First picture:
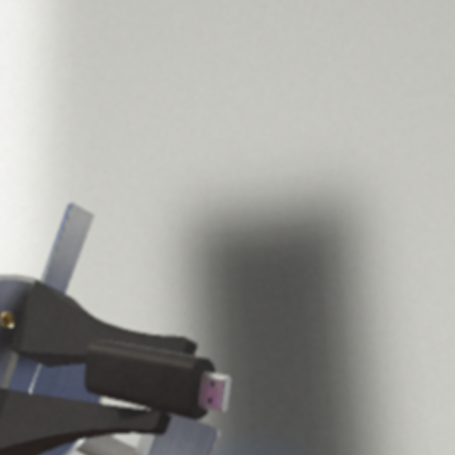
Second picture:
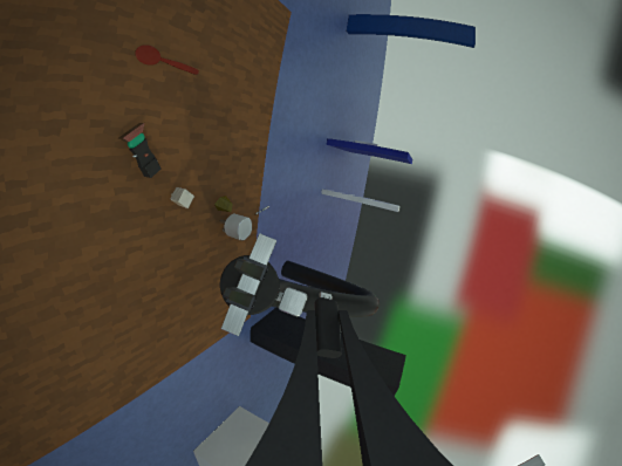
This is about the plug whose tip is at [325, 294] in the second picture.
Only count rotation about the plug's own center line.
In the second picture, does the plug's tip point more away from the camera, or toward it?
away
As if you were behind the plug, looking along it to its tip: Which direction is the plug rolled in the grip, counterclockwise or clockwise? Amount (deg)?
clockwise, 20°
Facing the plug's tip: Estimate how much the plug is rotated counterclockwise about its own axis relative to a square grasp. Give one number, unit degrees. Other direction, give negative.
20
